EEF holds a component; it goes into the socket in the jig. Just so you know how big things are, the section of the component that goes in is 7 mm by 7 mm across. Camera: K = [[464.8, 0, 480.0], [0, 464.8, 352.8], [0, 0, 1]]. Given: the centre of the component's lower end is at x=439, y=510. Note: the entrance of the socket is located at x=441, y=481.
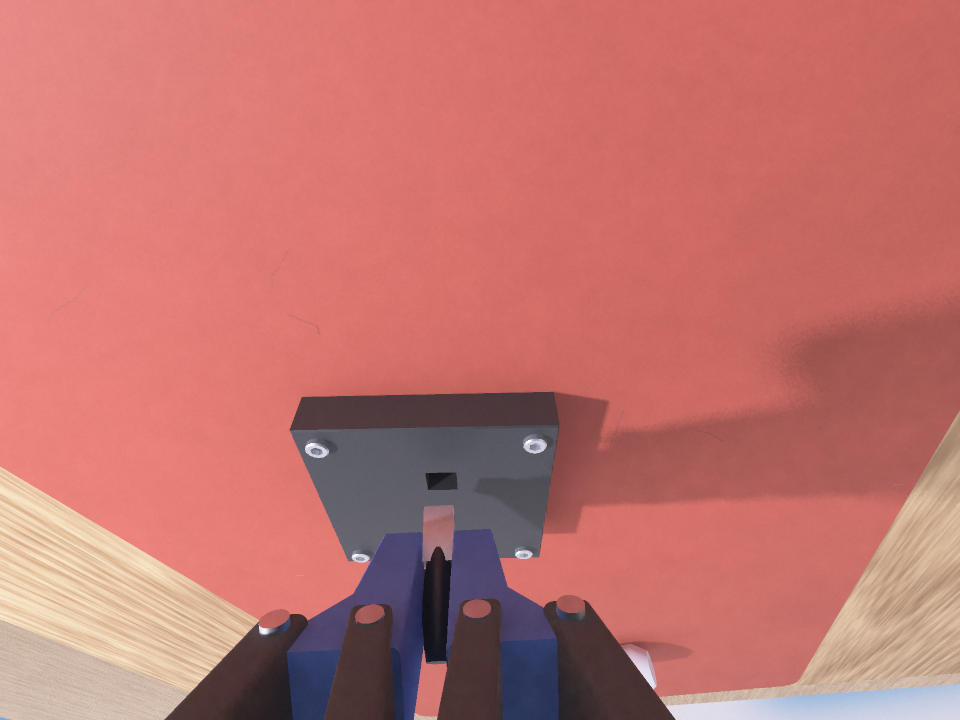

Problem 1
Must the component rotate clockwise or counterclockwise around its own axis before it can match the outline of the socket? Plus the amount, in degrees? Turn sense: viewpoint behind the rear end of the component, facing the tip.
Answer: 0°

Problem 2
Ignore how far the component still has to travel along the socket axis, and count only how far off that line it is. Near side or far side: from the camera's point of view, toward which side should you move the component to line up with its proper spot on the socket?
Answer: Far side

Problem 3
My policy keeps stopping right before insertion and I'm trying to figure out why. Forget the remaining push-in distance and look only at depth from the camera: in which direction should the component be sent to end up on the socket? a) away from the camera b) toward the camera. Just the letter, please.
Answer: a

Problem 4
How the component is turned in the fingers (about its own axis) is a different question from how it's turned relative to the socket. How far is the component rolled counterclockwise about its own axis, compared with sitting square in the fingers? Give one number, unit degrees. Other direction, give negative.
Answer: 0

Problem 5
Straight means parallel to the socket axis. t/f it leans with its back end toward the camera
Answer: false

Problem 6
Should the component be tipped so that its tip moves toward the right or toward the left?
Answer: Its tip should move toward the right.
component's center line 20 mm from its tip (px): x=438, y=601
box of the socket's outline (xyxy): [425, 472, 457, 490]
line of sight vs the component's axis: 71°
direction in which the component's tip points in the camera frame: [-0.04, -0.79, 0.61]
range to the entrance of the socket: 12.7 cm

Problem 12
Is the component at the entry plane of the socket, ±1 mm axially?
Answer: no
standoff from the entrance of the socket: 0.0093 m
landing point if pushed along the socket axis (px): x=441, y=477
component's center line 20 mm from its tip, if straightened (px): x=435, y=596
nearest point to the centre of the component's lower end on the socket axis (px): x=440, y=514
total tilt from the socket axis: 11°
